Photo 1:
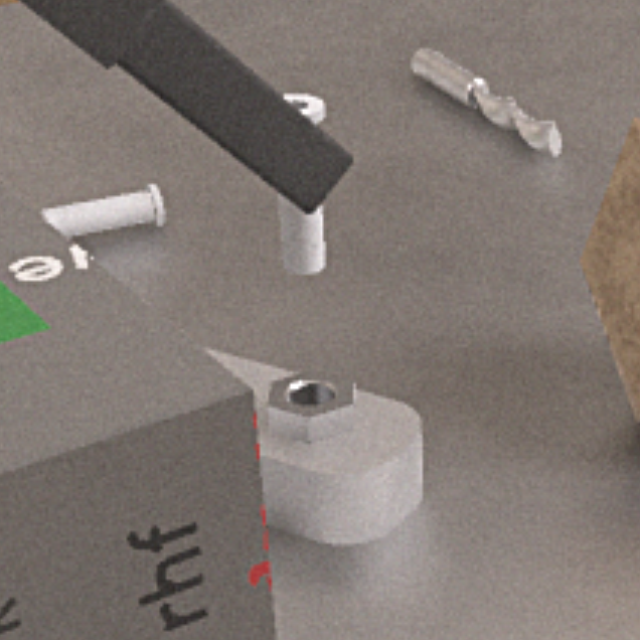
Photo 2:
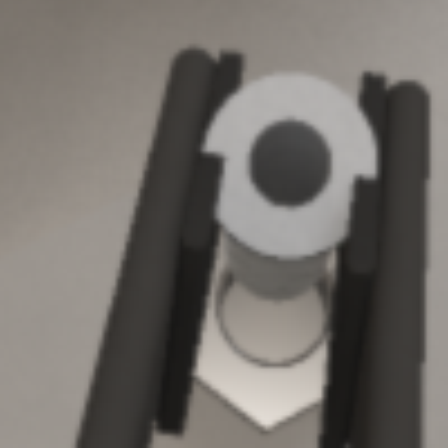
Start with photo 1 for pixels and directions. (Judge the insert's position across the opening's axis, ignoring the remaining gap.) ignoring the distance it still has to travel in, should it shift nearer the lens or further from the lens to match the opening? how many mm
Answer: nearer the lens, 0.7 mm
